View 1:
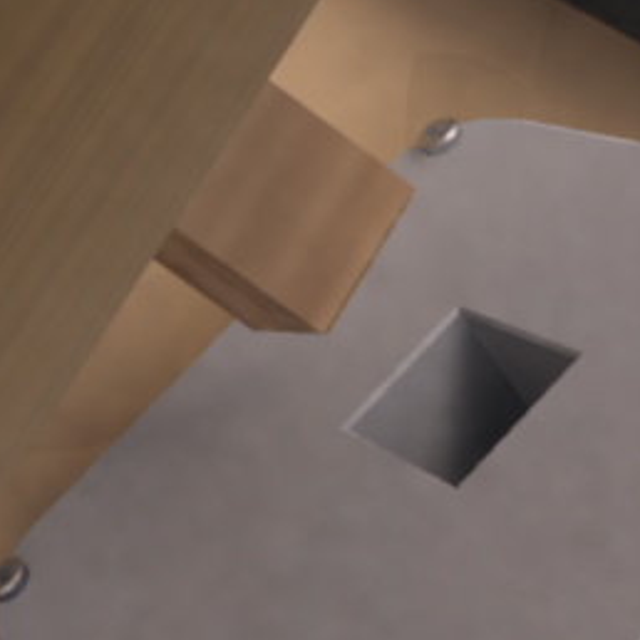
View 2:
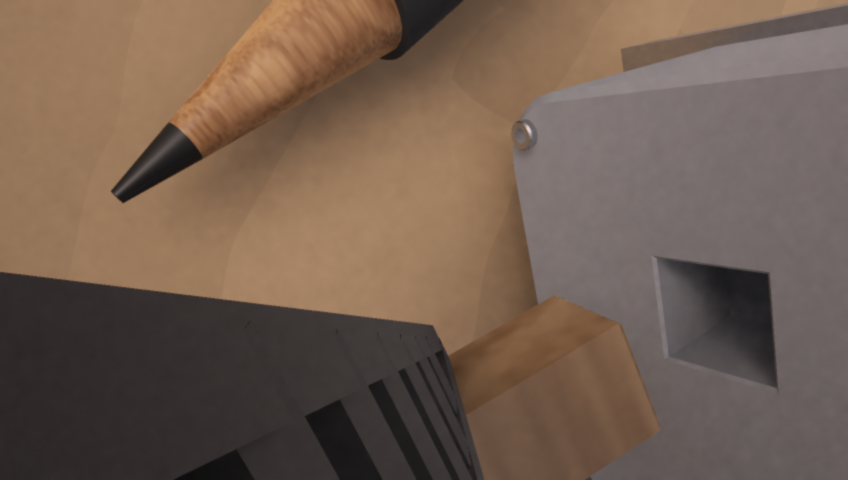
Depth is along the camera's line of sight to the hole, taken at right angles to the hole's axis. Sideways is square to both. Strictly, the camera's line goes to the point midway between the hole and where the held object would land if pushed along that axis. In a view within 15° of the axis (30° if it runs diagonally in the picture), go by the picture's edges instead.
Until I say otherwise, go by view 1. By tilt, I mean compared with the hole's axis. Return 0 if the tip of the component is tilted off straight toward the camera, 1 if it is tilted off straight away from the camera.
0

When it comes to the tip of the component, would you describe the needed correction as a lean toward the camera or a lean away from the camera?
Away

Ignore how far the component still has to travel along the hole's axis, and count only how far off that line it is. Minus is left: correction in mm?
2 mm

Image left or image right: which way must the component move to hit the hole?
Image right

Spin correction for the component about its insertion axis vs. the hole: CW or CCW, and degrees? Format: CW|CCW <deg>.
CW 5

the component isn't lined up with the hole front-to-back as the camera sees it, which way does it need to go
forward, toward the camera

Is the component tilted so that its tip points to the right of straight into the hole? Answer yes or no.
yes

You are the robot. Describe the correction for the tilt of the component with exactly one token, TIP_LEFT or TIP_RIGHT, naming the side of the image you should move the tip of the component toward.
TIP_LEFT
